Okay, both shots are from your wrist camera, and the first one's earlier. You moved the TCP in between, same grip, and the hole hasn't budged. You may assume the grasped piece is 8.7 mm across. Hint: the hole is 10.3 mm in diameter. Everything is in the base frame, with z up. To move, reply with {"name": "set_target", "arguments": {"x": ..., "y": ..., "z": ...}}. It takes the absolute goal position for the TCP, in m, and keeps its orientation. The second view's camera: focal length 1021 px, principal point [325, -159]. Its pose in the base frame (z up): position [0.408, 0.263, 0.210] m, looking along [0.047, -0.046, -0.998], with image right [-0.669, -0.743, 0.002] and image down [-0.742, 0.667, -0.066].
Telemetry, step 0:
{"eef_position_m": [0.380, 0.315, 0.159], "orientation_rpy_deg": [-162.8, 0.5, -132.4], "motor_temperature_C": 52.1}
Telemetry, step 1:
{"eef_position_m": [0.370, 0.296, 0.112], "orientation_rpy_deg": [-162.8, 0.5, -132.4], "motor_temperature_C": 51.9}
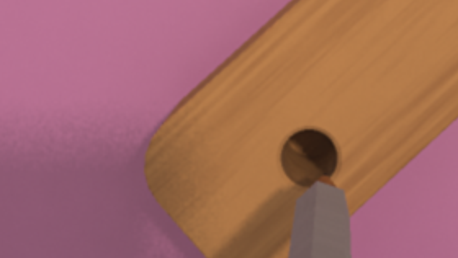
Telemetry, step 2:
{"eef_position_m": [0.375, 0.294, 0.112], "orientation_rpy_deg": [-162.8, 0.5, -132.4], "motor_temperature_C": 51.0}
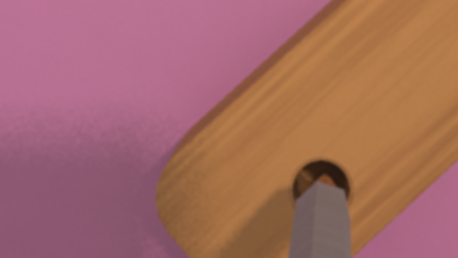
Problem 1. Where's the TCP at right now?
[0.375, 0.294, 0.112]
